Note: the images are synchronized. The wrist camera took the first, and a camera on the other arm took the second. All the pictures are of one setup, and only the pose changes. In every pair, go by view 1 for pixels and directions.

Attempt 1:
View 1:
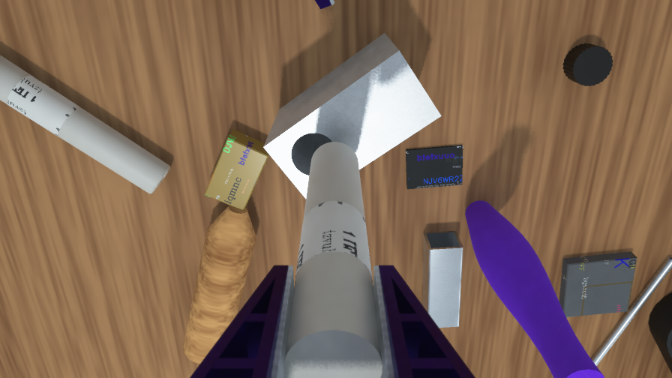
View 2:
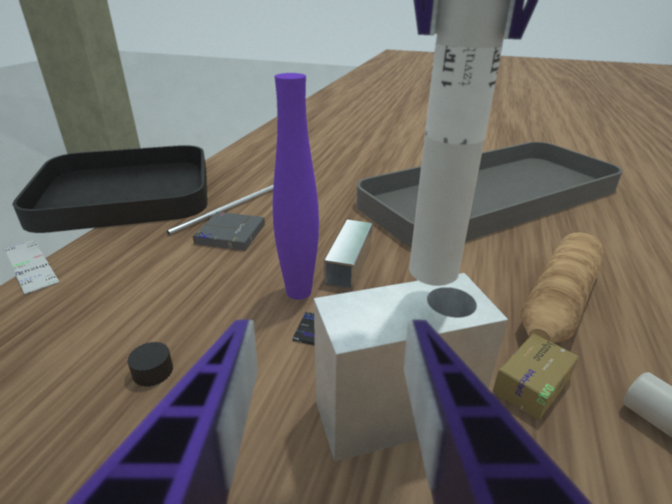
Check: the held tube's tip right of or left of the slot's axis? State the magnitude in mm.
Right, 8.7 mm

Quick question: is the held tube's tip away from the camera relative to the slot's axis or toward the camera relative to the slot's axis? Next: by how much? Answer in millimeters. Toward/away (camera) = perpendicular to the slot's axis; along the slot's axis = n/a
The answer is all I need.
Toward, 1.7 mm

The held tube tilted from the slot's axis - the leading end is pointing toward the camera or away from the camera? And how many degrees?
0°

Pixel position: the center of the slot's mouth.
(314, 155)

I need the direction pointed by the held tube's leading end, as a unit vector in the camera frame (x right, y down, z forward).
[0.00, -0.41, 0.91]

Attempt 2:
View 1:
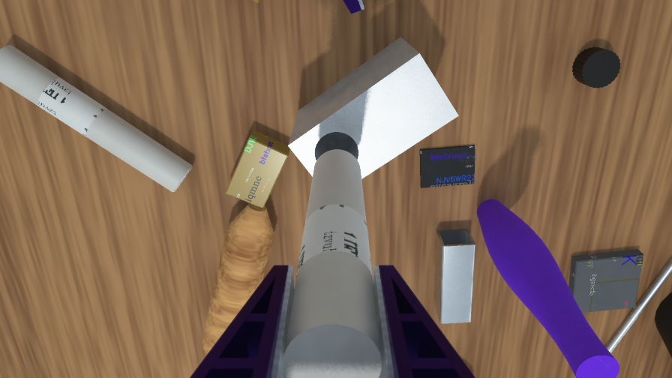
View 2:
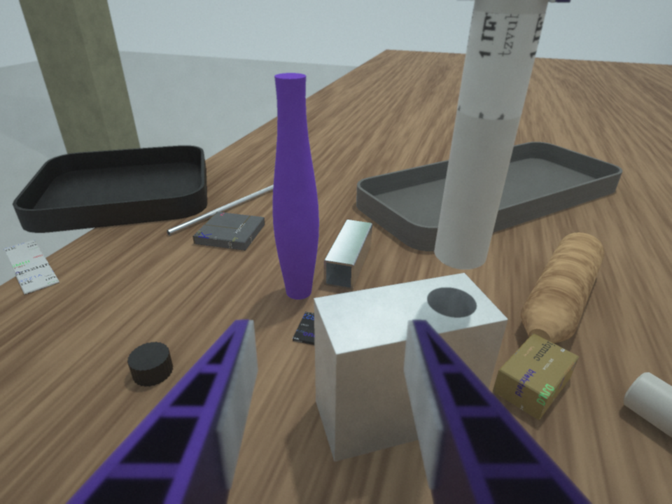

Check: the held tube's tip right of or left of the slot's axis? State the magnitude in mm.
Right, 0.2 mm

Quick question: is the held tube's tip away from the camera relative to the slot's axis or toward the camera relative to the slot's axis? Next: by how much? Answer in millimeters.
Away, 0.1 mm

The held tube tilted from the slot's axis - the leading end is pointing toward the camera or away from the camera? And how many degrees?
Away, 2°

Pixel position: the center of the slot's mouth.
(336, 153)

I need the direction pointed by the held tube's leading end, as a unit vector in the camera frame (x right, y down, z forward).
[0.01, -0.37, 0.93]

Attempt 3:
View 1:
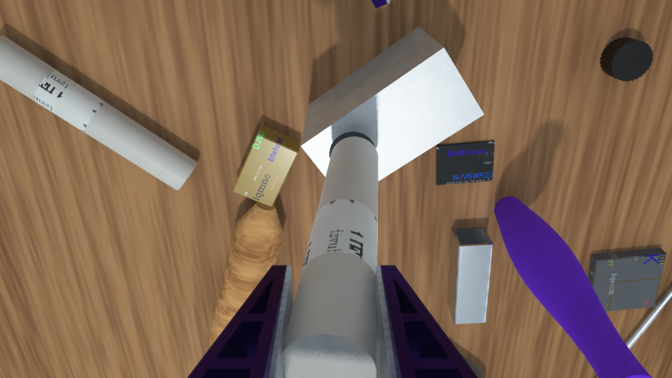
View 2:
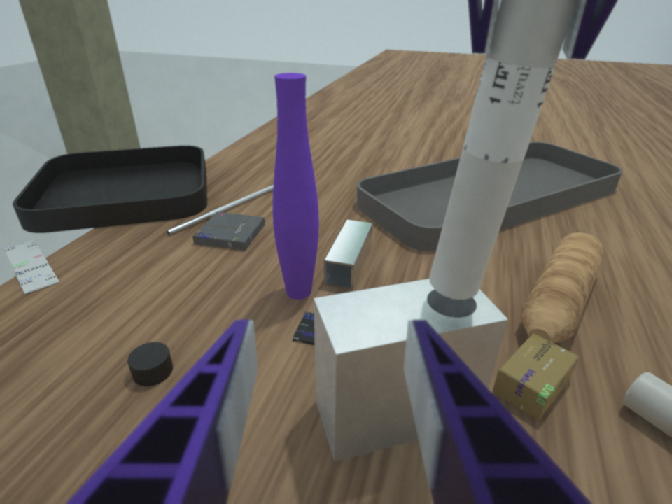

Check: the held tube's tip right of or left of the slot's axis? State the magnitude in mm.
Right, 0.7 mm

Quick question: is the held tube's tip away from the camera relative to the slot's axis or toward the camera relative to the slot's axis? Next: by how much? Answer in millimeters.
Toward, 1.9 mm

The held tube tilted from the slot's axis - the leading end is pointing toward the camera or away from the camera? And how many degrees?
Away, 1°

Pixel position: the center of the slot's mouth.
(352, 154)

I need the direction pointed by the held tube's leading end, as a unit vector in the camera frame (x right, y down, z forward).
[0.08, -0.43, 0.90]

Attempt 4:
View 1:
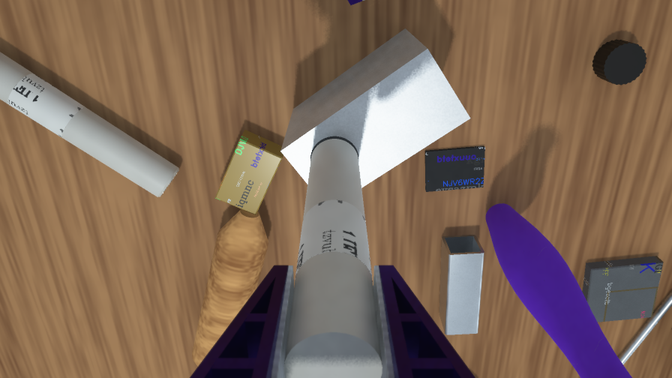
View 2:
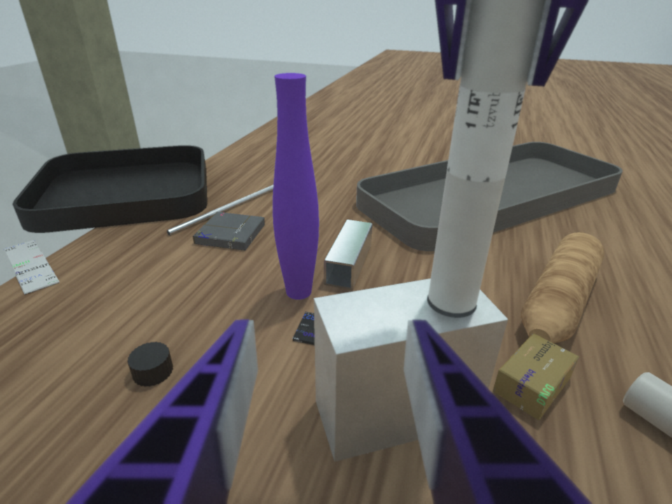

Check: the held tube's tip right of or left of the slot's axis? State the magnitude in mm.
0.0 mm

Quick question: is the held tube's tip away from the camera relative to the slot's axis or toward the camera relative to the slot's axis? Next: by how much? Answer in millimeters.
0.0 mm

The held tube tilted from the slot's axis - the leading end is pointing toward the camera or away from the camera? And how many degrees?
0°

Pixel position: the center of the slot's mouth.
(334, 159)

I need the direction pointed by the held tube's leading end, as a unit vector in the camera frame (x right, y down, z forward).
[0.00, -0.42, 0.91]
